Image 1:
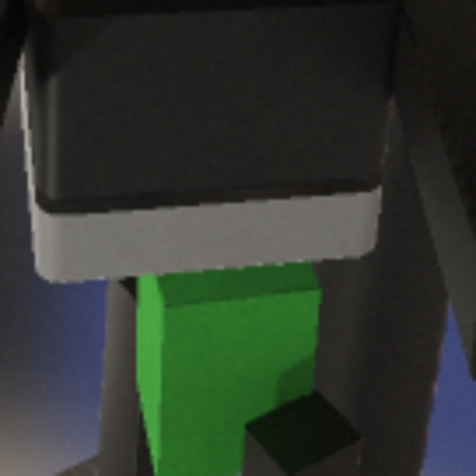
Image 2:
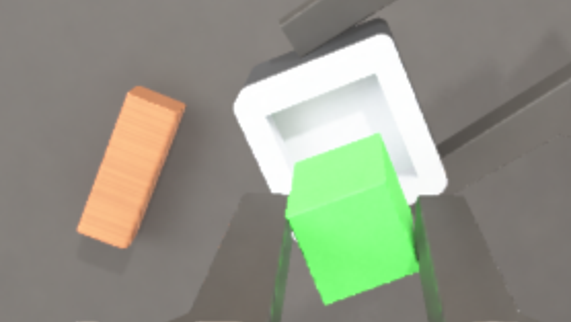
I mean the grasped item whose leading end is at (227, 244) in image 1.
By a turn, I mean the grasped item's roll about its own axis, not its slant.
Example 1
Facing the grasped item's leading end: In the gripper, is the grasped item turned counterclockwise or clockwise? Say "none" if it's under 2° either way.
Clockwise
